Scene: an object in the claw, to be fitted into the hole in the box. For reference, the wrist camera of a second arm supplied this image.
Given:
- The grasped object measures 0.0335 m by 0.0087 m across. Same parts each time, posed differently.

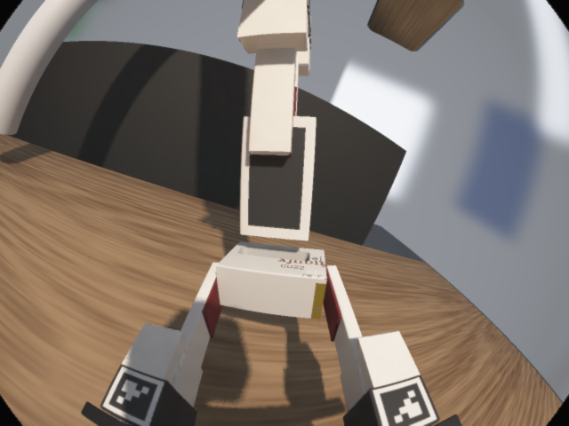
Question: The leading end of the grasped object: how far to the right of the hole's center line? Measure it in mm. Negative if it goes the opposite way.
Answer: 0.0
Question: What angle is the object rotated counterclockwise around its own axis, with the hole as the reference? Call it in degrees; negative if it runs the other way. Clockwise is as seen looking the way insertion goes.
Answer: 0
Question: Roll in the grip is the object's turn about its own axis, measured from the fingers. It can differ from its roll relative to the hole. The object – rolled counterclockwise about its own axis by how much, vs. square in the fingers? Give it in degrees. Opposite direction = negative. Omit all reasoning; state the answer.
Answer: 0
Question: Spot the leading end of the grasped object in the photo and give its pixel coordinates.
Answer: [274, 235]

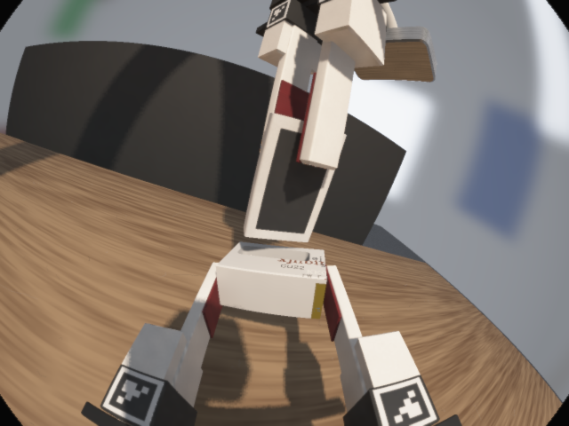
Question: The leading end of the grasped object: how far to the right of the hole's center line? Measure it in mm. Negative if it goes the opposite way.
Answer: 0.9
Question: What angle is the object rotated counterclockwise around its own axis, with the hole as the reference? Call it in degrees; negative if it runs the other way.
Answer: 23
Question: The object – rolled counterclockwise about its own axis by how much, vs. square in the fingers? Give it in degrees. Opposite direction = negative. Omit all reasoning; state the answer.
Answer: -26
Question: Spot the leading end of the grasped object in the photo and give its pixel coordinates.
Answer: [276, 235]
